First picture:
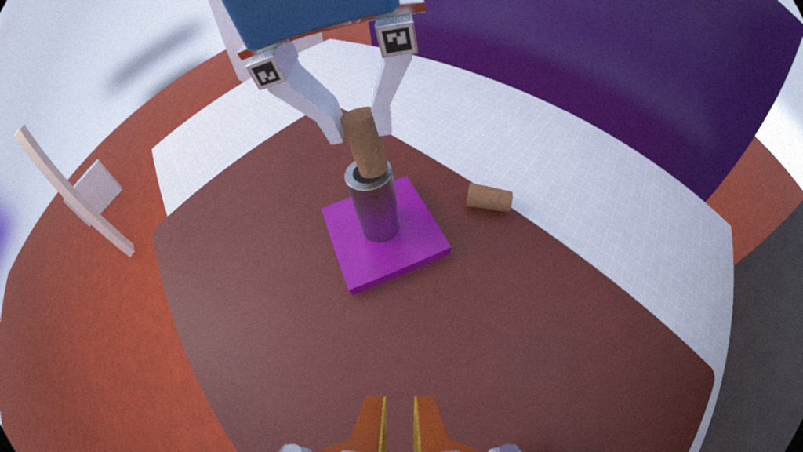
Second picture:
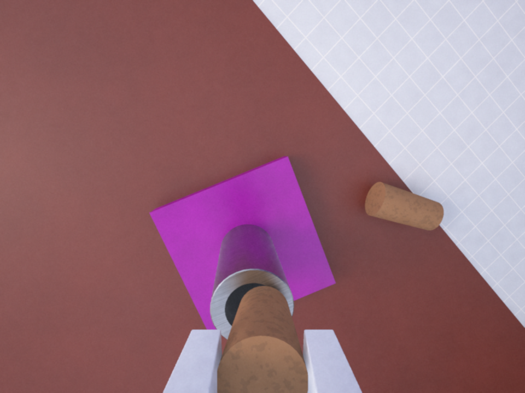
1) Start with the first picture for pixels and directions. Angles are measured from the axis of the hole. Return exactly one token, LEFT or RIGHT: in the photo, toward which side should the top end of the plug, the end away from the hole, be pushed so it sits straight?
RIGHT

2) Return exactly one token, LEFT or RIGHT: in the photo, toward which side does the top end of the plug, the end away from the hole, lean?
LEFT

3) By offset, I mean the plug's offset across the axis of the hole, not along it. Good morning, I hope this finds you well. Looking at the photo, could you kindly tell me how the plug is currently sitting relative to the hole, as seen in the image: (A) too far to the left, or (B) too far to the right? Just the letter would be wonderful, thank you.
B

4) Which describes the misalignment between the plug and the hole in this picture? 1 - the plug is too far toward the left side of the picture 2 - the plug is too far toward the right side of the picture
2

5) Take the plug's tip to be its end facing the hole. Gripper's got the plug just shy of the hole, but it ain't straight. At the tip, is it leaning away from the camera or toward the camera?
Toward

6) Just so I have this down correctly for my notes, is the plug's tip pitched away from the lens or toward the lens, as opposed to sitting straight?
Toward
